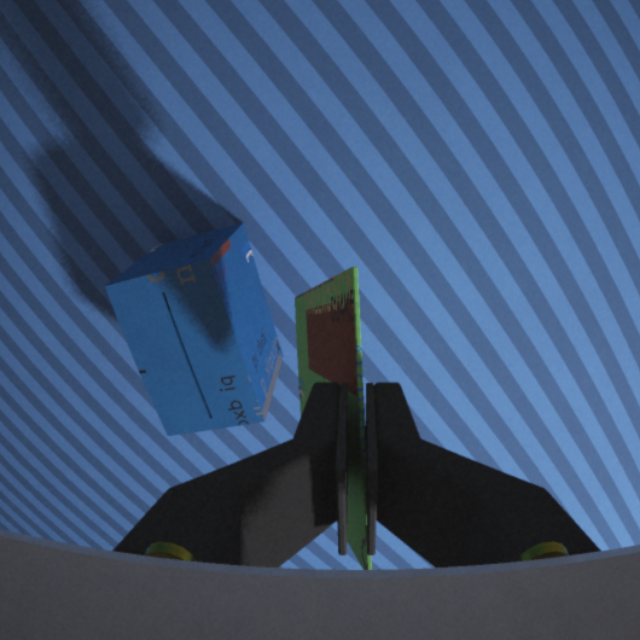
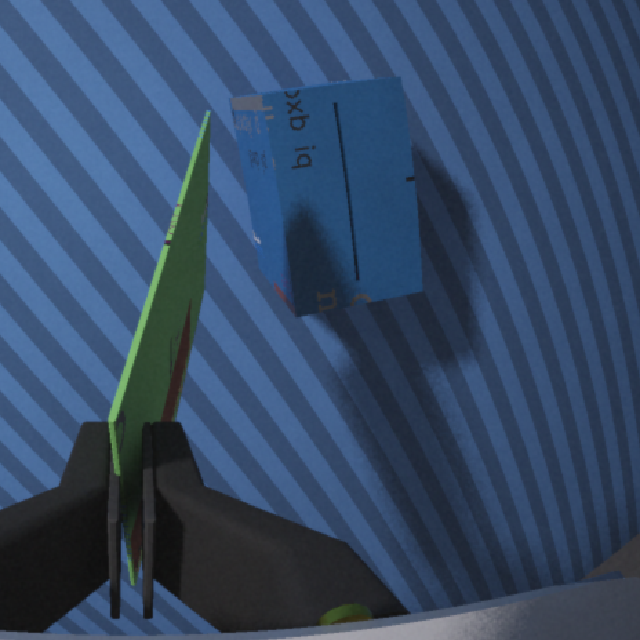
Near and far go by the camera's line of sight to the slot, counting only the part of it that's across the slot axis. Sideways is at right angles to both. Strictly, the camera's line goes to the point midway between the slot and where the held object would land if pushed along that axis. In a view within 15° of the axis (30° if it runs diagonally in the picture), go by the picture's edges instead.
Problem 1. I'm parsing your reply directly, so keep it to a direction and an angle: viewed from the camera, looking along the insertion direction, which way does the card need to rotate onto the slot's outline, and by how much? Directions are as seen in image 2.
counterclockwise 13°

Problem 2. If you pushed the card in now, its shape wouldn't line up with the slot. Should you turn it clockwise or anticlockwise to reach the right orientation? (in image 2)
Turn it anticlockwise.

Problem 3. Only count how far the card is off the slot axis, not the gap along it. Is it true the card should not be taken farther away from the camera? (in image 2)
No

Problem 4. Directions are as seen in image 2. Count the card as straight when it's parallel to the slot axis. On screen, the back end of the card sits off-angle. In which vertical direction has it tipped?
Down

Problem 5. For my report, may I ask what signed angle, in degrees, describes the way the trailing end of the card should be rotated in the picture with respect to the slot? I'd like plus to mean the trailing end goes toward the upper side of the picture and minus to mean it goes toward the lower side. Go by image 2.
+27°
